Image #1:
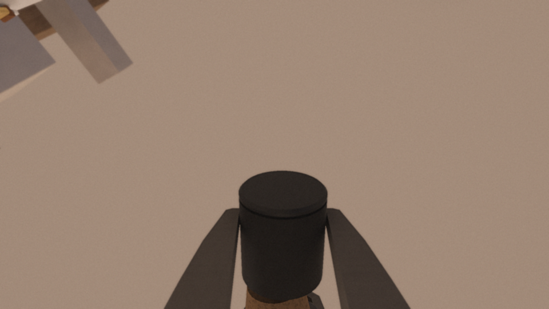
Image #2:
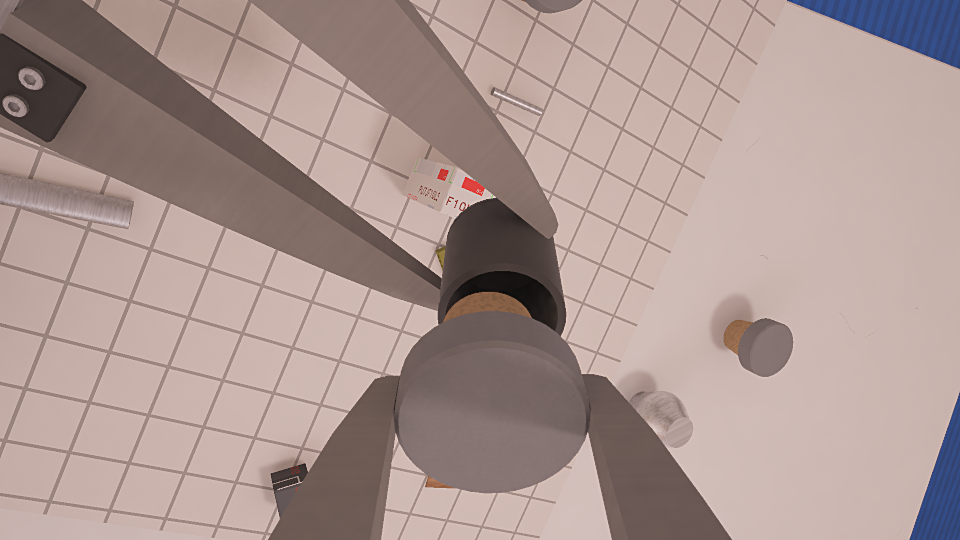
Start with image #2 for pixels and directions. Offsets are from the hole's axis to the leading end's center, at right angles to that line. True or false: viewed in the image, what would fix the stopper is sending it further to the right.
True

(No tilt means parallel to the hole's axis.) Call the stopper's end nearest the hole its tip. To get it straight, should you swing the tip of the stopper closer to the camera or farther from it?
closer

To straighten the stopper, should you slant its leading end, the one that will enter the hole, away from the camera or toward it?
toward

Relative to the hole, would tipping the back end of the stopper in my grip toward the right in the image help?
No

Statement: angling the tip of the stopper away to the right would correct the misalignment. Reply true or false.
true
